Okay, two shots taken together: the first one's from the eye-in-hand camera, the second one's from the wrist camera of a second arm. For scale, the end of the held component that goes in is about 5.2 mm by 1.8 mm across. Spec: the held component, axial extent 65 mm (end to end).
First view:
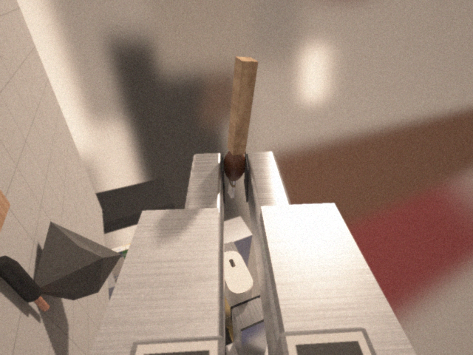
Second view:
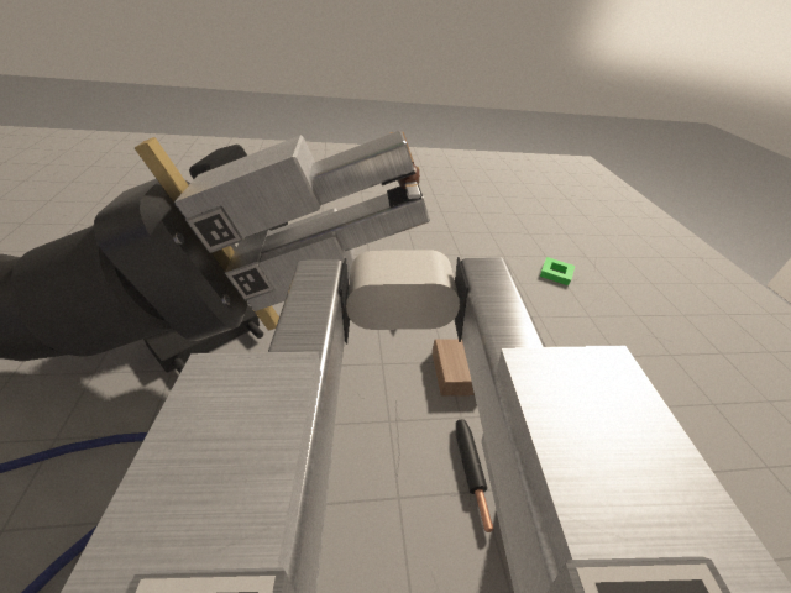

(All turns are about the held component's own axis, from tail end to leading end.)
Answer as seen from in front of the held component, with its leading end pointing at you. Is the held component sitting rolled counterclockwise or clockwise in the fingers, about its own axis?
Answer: Clockwise
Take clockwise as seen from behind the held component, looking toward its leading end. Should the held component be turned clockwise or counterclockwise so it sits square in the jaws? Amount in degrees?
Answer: Clockwise, 17°
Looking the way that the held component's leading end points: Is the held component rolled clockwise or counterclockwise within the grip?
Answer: Counterclockwise
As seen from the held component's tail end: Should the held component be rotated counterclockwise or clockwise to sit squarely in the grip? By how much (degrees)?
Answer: Clockwise, 17°
